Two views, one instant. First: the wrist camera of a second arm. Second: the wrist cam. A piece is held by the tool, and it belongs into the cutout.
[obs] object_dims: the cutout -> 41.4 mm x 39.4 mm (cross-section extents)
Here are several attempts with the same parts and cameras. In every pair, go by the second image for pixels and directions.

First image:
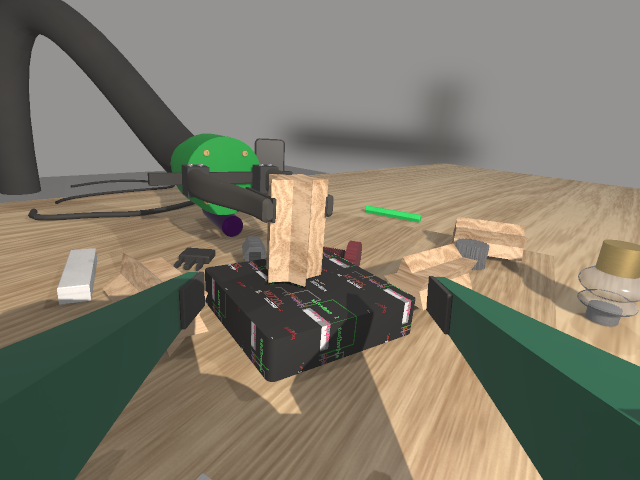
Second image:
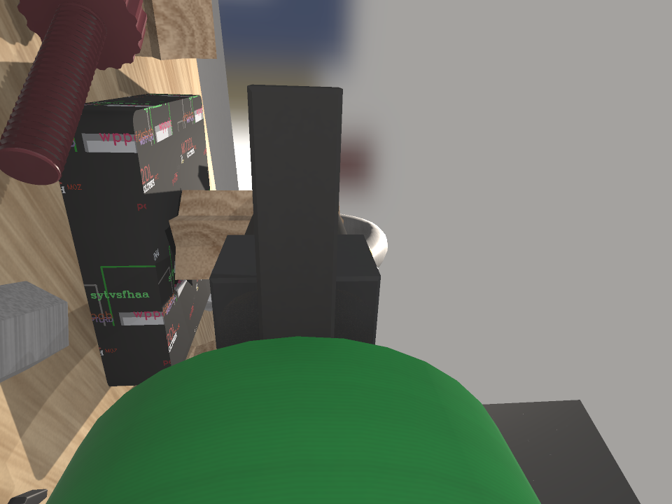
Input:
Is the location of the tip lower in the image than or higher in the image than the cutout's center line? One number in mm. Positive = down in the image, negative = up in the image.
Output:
-3.0

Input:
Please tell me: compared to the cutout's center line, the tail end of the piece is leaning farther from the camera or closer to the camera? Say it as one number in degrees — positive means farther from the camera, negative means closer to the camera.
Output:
0.0
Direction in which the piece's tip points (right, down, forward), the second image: [-0.99, 0.01, -0.10]

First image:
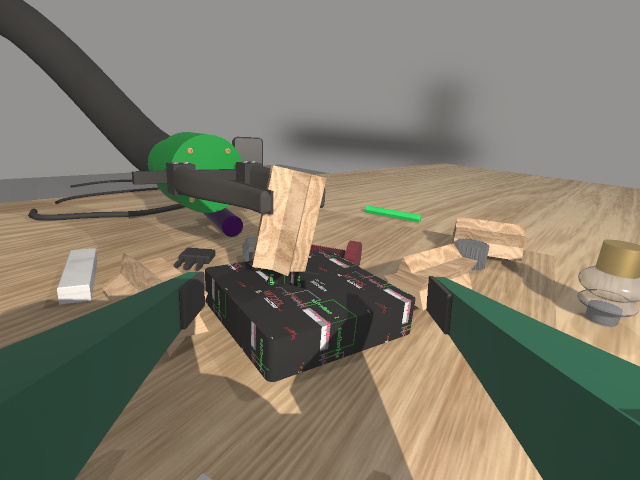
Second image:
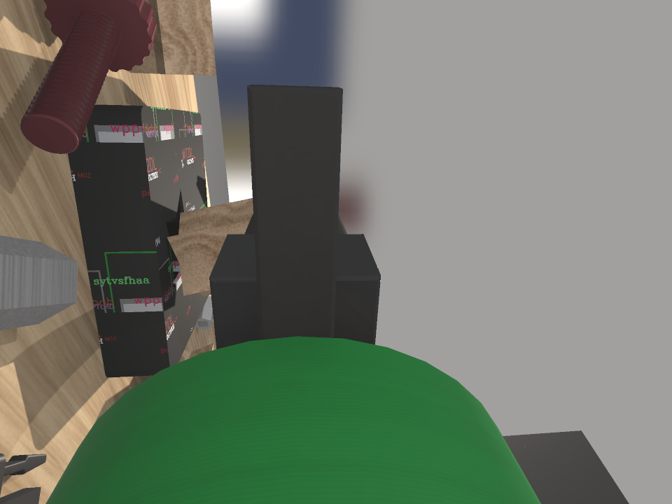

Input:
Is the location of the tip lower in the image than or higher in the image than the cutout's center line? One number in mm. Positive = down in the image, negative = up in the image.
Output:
+6.3

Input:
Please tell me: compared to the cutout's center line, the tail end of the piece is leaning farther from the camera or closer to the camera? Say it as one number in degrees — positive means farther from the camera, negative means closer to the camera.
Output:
-5.5
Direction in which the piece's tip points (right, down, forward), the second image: [-0.98, 0.20, -0.02]

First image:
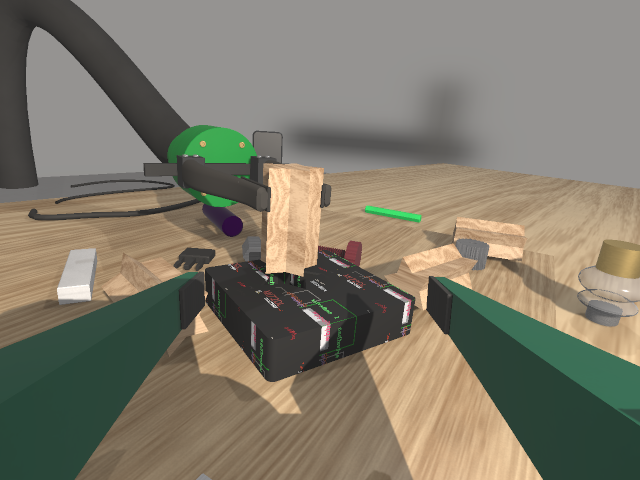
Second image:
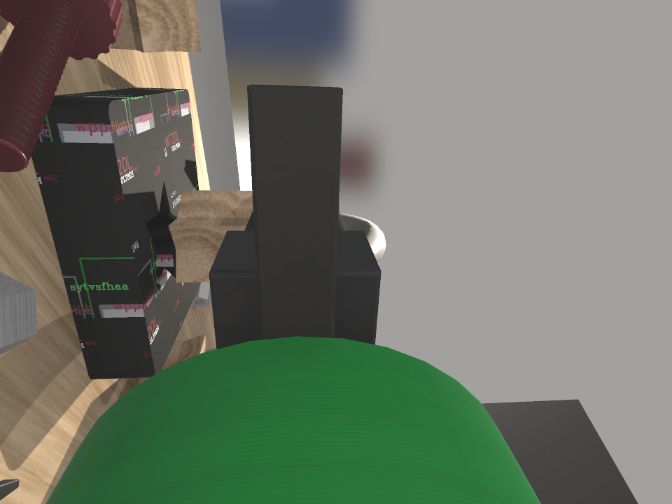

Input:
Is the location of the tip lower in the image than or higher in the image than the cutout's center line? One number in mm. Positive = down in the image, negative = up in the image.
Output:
0.0

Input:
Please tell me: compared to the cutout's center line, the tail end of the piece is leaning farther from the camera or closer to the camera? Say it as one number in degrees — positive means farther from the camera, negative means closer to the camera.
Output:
0.0
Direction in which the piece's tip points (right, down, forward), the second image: [-1.00, 0.01, -0.10]

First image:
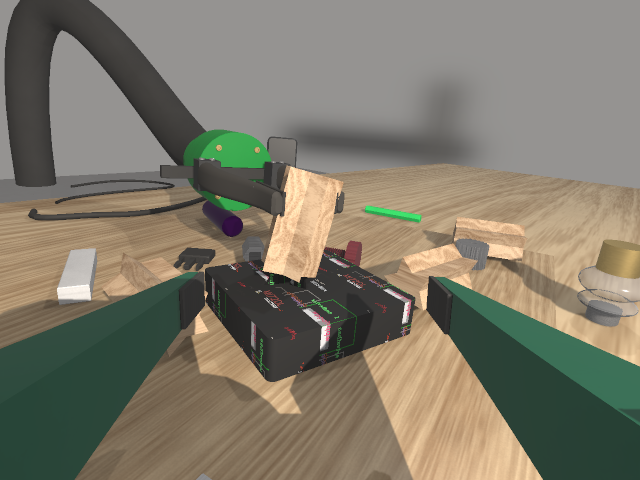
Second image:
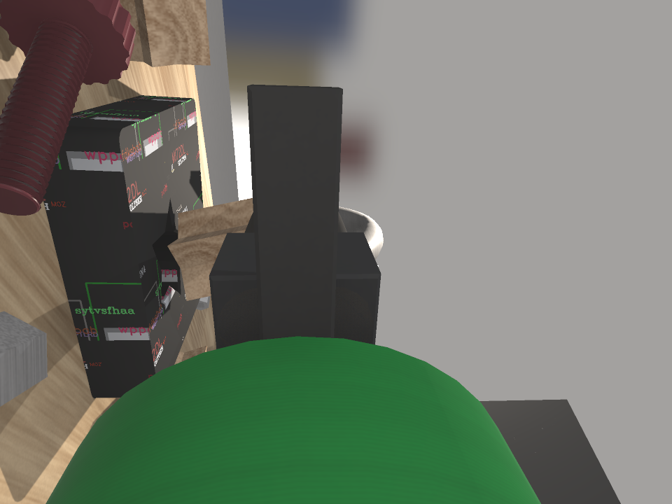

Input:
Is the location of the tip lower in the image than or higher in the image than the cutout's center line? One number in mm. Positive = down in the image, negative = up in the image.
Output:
+1.0

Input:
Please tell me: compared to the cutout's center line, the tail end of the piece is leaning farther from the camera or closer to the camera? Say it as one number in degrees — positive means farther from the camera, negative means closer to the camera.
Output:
-6.0
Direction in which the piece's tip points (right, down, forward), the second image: [-0.98, 0.20, -0.01]

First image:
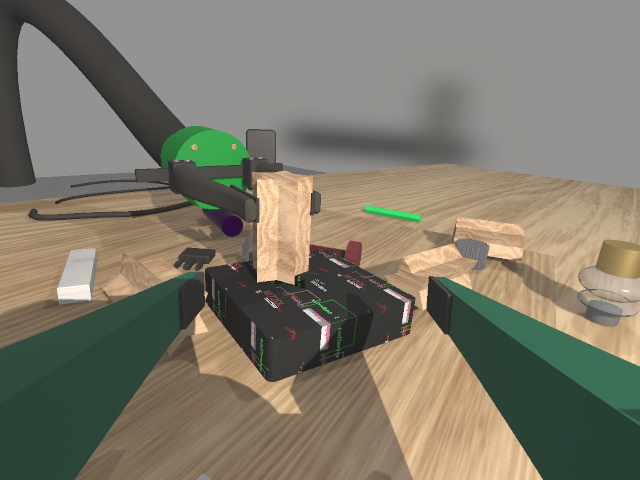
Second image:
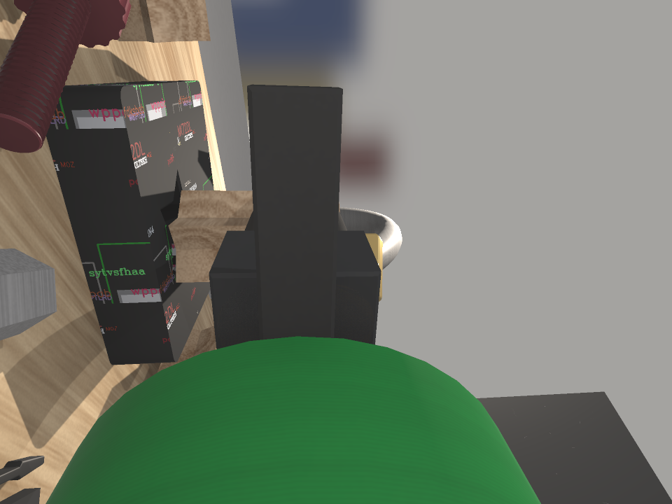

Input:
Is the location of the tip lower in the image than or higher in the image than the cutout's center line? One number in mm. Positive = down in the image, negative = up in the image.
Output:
+5.0

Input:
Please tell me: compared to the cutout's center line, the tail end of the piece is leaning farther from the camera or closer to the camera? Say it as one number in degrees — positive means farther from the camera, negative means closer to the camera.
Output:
+2.3
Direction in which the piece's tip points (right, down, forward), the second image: [-1.00, 0.01, -0.10]

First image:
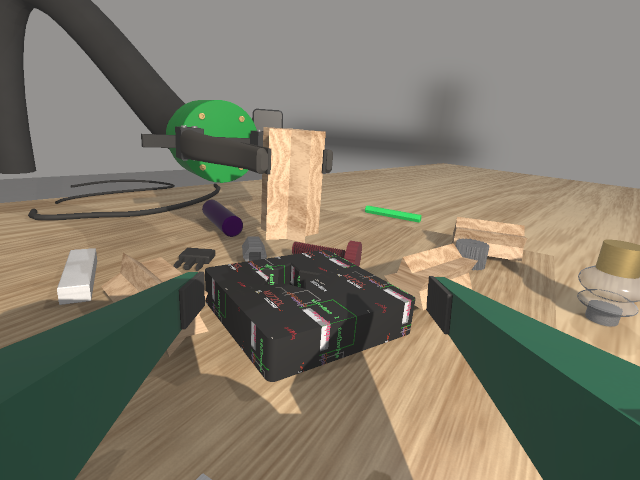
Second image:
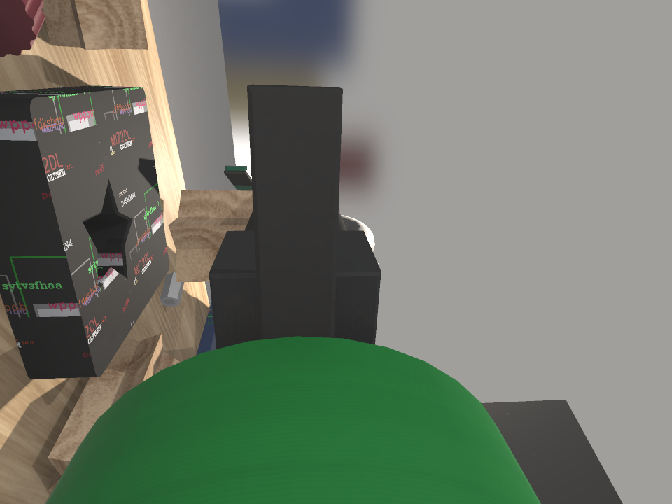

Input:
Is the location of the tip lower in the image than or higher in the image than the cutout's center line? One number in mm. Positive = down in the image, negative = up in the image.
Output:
+0.4

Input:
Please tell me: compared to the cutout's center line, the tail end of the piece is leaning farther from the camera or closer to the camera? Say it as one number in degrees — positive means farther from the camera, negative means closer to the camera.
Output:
0.0
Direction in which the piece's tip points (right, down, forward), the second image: [-1.00, 0.00, -0.10]
